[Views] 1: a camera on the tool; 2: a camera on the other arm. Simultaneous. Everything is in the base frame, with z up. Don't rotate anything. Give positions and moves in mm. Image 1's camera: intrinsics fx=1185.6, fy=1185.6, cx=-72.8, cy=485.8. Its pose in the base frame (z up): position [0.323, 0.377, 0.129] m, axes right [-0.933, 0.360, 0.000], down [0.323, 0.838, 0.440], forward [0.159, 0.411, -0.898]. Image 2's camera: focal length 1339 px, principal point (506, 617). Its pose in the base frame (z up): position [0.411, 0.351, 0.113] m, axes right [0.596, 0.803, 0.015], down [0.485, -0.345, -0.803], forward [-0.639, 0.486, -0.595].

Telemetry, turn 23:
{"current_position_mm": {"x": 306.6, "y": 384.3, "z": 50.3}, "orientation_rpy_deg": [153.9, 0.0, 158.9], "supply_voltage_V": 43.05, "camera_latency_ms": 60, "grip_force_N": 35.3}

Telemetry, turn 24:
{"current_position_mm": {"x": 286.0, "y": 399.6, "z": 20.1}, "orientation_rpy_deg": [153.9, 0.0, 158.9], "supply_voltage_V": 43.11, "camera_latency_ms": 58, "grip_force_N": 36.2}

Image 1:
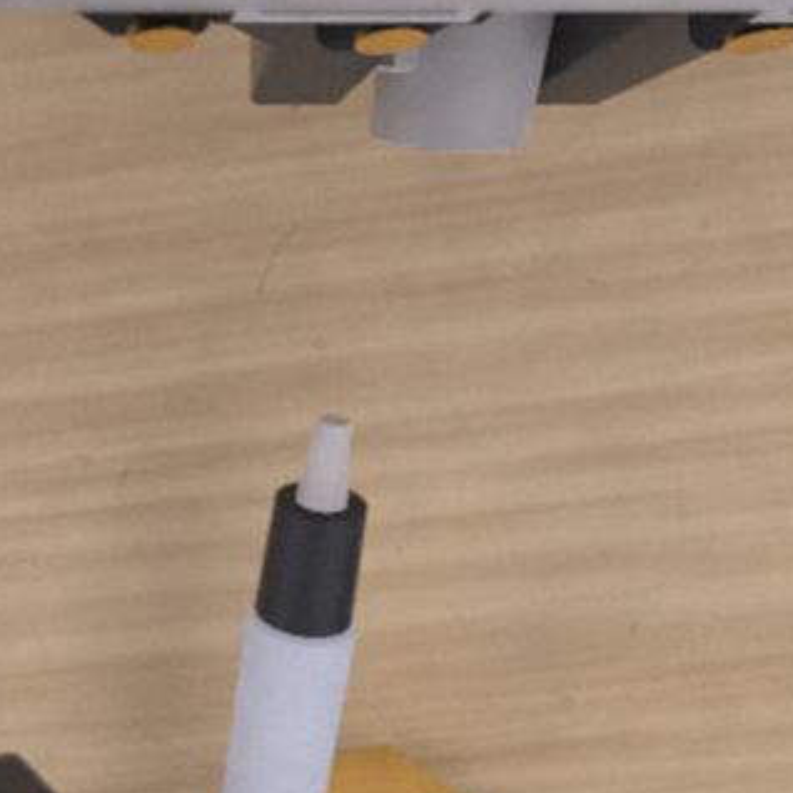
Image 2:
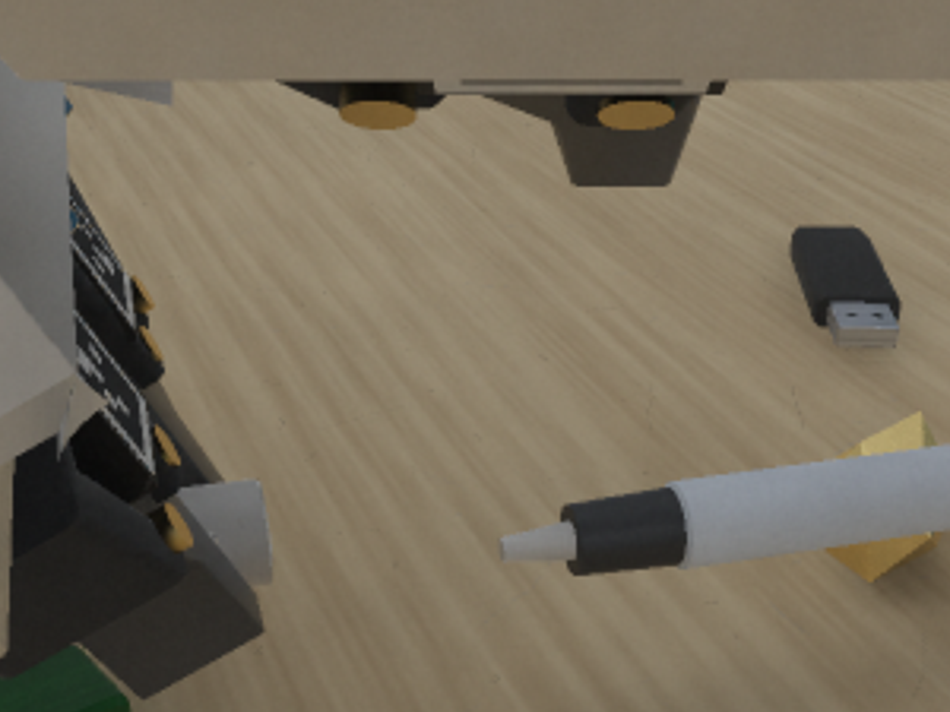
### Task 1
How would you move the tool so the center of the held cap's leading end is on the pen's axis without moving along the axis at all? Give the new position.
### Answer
{"x": 289.4, "y": 398.3, "z": 15.2}
